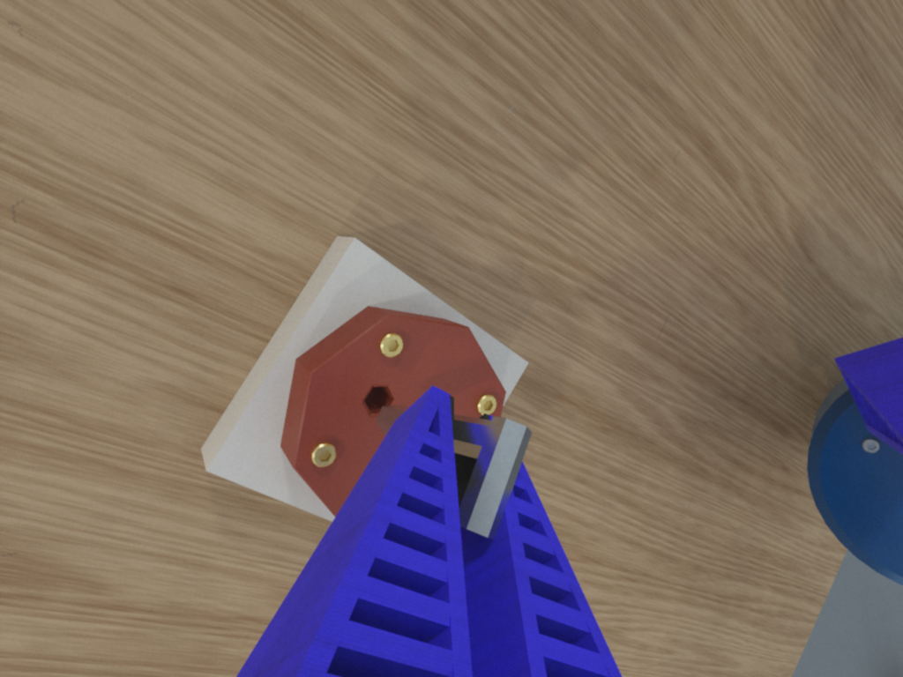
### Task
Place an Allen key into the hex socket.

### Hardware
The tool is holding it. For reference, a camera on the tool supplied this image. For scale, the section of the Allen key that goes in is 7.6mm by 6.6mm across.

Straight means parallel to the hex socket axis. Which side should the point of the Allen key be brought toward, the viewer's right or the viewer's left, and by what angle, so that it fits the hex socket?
The viewer's right, 6°
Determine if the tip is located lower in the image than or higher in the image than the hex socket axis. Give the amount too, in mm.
2 mm lower
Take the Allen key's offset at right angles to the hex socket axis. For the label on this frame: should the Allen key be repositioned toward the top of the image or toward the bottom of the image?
Top
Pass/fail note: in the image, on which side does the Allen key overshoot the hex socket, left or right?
Left
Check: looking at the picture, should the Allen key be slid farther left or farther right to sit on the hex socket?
Farther right
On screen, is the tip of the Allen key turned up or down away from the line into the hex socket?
down
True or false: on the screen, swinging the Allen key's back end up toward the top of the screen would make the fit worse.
True
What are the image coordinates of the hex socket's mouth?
(380, 400)
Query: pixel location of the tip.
(389, 418)
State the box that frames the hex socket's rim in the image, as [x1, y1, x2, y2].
[366, 387, 394, 414]
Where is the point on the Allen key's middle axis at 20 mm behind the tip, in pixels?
(432, 428)
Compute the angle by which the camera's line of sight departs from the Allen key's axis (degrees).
28
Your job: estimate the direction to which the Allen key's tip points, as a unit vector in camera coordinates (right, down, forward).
[-0.55, 0.02, 0.83]
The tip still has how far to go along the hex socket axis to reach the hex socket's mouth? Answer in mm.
9 mm
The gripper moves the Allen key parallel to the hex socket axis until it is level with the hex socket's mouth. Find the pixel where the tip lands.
(375, 407)
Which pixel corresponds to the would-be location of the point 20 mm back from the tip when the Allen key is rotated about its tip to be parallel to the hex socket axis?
(424, 447)
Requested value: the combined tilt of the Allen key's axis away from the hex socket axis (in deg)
13
